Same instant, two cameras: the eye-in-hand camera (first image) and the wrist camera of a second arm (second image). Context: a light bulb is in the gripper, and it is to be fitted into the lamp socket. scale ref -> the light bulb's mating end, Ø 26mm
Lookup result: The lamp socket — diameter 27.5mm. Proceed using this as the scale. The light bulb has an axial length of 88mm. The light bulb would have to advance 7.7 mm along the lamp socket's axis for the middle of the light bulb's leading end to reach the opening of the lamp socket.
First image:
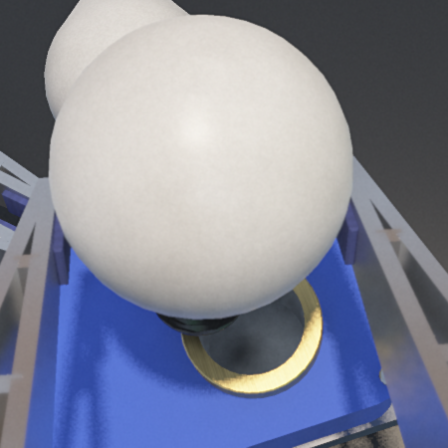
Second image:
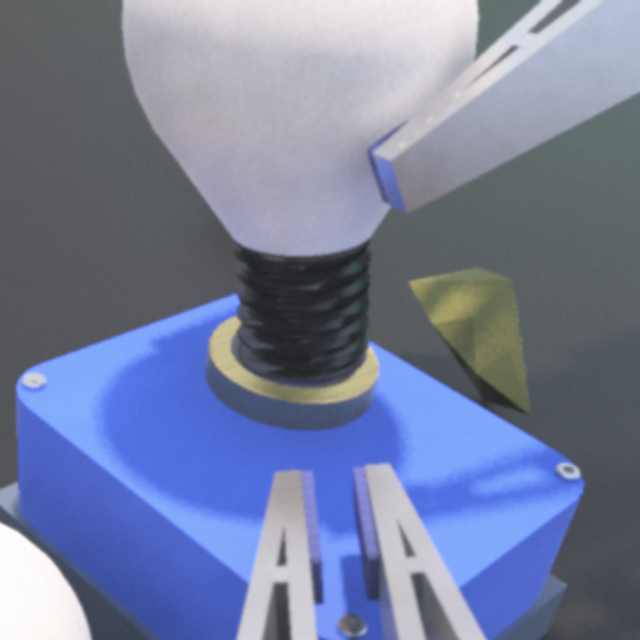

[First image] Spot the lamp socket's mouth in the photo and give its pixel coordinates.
[250, 321]

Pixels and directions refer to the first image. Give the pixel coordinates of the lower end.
[197, 289]

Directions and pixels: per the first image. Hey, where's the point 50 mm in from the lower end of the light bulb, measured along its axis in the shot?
[199, 191]

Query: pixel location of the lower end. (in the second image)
[303, 356]

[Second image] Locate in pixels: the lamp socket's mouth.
[294, 352]

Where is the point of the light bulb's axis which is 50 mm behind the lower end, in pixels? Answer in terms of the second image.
[300, 90]

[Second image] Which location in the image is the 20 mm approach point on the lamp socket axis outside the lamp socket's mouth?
[310, 266]

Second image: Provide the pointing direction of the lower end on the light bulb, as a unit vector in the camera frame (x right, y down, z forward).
[0.02, 0.83, 0.56]

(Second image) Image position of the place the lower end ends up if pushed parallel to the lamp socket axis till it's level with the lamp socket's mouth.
[297, 389]

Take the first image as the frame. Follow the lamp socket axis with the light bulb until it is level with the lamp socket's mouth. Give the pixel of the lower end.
[201, 298]

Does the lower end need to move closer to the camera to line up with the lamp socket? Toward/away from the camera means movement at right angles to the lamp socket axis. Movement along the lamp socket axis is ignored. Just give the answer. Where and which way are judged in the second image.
No

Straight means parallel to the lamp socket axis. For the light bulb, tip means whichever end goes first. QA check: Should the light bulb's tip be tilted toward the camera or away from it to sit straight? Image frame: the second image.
The tip should be tilted 3° away from the camera.

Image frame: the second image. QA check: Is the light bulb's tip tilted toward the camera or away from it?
The tip is tilted 3° toward the camera.

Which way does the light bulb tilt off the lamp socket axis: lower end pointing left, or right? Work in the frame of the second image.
Right

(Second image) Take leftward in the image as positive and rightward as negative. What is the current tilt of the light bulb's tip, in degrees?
-10°

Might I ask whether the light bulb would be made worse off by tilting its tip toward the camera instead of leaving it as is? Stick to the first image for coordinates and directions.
Yes

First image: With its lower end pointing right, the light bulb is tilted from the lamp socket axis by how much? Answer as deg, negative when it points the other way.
-10

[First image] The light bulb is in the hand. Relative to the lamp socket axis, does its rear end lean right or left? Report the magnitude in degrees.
Right, 10°
